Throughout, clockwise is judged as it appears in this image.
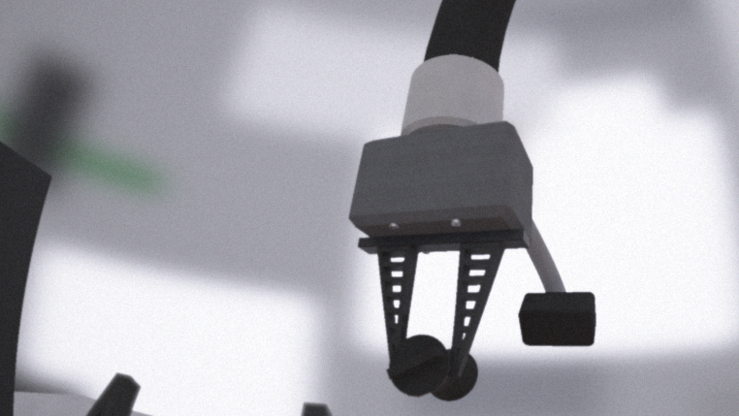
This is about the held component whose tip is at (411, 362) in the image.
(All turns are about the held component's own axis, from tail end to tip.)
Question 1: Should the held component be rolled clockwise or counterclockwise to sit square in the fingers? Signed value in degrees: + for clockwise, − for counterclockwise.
28
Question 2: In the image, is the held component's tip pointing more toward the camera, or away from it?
toward
